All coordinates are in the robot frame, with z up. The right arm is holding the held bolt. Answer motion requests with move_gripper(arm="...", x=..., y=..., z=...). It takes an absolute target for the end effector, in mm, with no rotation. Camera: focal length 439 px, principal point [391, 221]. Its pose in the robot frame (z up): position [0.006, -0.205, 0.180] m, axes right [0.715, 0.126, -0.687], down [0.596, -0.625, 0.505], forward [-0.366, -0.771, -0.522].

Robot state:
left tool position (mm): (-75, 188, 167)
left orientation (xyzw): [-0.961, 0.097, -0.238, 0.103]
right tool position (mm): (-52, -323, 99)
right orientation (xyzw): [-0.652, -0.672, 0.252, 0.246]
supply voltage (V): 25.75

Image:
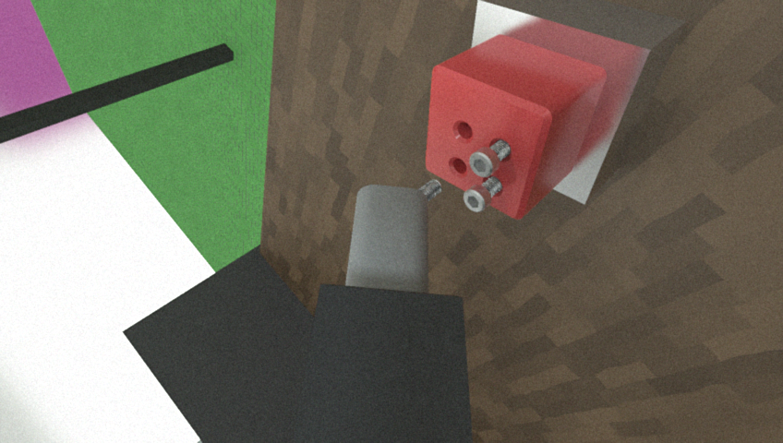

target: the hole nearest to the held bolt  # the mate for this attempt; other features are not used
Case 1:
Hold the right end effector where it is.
move_gripper(arm="right", x=-52, y=-323, z=99)
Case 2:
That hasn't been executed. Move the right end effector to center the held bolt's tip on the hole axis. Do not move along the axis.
move_gripper(arm="right", x=-52, y=-321, z=99)
